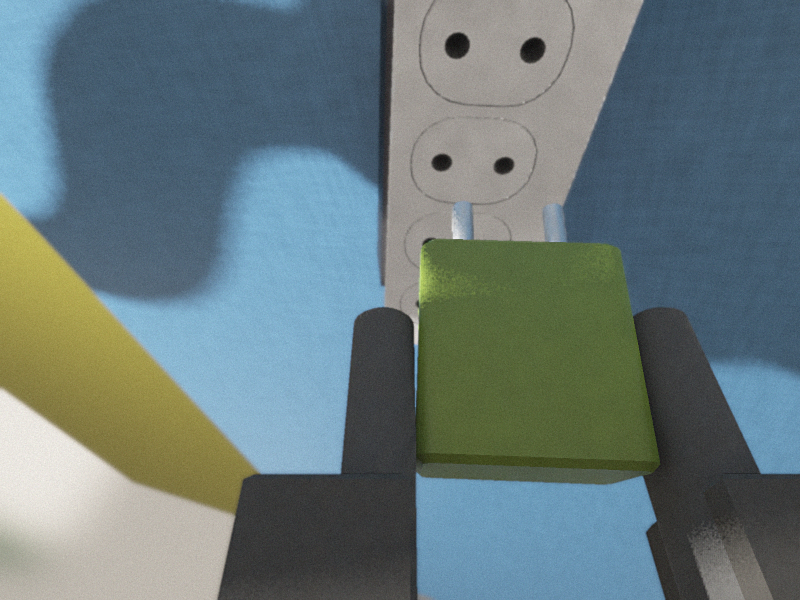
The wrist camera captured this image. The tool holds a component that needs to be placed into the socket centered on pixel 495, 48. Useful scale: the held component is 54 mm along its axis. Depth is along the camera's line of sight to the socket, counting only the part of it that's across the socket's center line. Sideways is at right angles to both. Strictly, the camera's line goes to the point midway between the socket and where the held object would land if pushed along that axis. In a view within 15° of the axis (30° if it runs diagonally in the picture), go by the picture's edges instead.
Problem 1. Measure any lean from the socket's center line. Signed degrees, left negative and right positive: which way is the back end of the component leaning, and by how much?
-7°
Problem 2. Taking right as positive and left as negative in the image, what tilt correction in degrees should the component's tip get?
-7°
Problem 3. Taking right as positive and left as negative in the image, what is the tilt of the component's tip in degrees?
7°
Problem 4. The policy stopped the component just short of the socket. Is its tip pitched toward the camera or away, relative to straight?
Its tip is pitched toward the camera.
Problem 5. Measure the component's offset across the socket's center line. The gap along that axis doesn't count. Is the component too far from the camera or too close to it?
Too far from the camera, by 13.1 mm.
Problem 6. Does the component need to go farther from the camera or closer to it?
Closer to the camera, by 13.1 mm.
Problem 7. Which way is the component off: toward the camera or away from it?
Away from the camera, 13.1 mm.
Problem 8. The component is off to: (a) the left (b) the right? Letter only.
a
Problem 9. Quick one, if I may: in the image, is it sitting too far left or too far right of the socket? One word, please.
left
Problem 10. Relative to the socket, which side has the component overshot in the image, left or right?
Left
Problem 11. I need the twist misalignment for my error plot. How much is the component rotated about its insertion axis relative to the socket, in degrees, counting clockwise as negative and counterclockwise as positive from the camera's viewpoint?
3°
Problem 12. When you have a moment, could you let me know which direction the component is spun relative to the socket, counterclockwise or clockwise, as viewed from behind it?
Counterclockwise
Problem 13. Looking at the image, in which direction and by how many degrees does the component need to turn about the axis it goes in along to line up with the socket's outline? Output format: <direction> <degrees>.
clockwise 3
